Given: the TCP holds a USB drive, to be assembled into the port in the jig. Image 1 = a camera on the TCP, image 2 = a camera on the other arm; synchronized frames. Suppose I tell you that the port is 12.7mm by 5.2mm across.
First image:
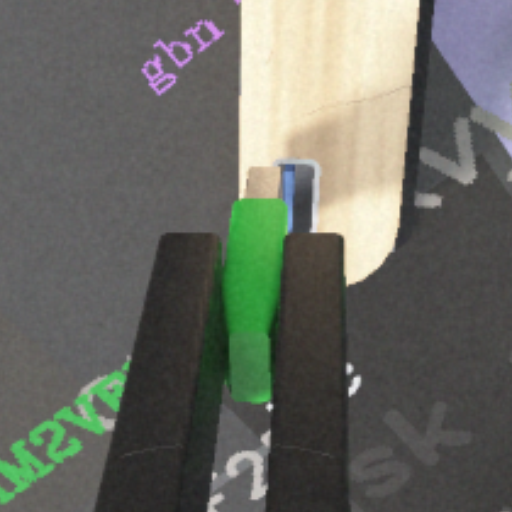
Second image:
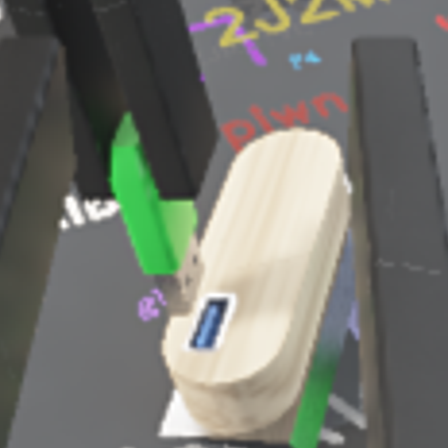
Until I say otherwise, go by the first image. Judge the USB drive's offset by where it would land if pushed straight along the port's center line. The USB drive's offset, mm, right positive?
-4.0 mm
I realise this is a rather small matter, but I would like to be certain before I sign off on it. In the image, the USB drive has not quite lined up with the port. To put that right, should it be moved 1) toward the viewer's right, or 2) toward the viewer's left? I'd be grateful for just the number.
1
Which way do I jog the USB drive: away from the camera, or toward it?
away
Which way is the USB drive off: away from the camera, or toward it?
toward
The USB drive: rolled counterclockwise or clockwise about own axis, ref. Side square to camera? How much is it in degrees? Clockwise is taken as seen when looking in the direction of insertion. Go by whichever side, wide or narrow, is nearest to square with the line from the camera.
counterclockwise, 7°
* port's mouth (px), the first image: (294, 204)
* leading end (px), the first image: (266, 205)
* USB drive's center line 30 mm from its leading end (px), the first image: (254, 323)
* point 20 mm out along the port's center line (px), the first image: (290, 276)
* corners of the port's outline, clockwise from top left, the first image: (277, 163), (314, 164), (310, 244), (274, 242)
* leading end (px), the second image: (187, 292)
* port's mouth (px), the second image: (210, 323)
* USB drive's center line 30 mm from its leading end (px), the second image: (145, 169)
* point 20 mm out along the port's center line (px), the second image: (184, 245)
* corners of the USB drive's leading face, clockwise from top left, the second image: (184, 269), (206, 269), (191, 316), (167, 316)
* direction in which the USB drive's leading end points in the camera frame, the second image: [0.19, 0.78, 0.60]
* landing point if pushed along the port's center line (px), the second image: (194, 312)
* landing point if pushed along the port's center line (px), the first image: (267, 188)
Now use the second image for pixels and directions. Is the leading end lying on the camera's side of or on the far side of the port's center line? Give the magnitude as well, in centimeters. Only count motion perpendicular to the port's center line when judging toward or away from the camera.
far side, 0.40 cm
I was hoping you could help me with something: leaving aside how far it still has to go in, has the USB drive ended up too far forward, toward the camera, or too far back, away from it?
back
